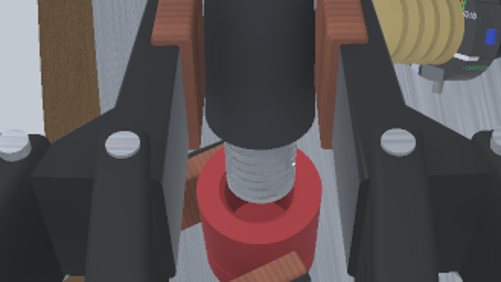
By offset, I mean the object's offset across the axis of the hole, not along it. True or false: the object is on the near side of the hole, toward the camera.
True
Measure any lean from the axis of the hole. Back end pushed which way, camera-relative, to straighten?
Toward the camera.
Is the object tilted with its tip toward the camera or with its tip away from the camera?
It's tilted 10.6° with its tip toward the camera.
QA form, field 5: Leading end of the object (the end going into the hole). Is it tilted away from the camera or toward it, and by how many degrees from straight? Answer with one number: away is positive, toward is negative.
-10.6°
